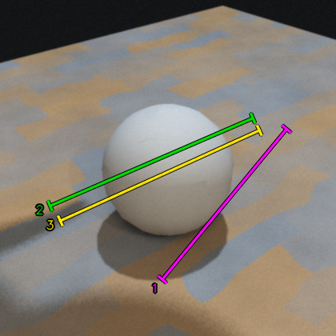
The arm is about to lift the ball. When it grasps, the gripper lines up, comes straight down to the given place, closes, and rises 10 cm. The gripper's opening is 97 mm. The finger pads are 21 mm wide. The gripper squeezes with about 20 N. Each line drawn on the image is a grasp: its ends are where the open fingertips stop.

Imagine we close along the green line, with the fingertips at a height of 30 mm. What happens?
It's held firmly, and lifts cleanly.
